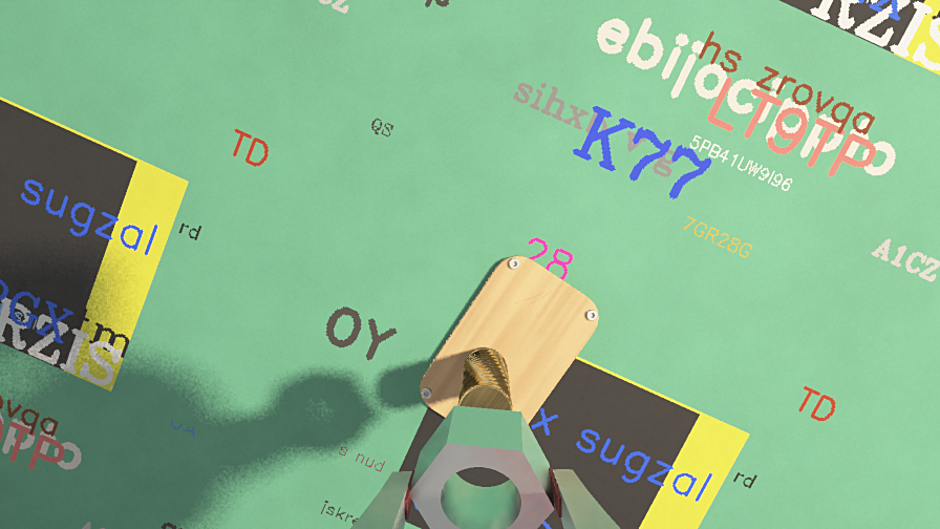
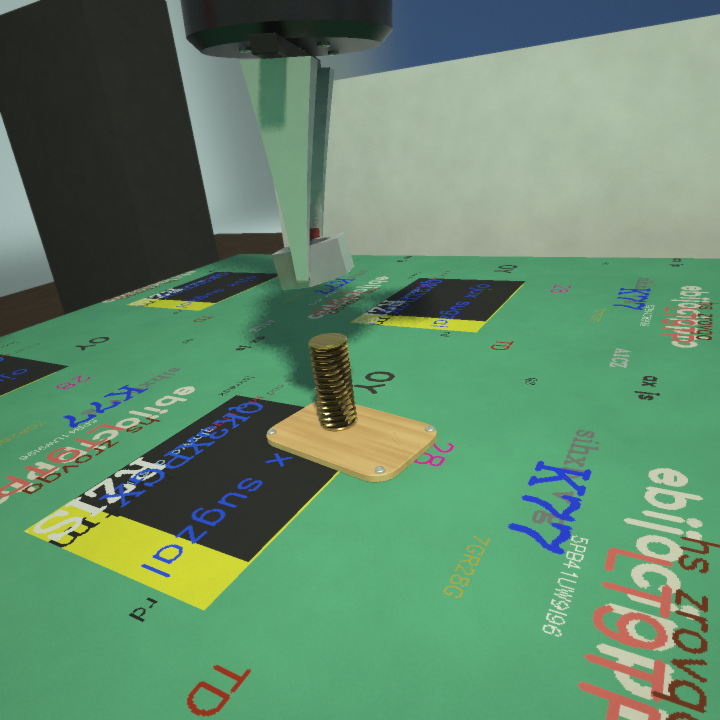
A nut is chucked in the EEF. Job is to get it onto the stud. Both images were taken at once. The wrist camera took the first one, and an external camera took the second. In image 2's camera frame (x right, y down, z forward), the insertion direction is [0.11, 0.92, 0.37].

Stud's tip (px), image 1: [484, 411]
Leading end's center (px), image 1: [484, 457]
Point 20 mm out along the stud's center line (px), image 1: [484, 439]
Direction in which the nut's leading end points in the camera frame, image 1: [0.08, -0.27, 0.96]
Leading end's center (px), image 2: [319, 278]
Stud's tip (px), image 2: [327, 339]
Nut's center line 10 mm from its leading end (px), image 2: [313, 258]
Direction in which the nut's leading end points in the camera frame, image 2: [0.26, 0.92, 0.30]
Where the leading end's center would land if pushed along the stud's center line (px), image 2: [327, 339]
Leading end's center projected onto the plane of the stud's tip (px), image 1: [484, 411]
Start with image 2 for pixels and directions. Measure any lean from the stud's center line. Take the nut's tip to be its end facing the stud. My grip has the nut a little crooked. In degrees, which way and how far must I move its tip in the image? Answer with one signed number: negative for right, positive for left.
8°
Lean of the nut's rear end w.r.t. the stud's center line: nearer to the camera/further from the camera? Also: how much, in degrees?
5° further
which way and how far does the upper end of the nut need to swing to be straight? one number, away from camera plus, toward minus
-5°
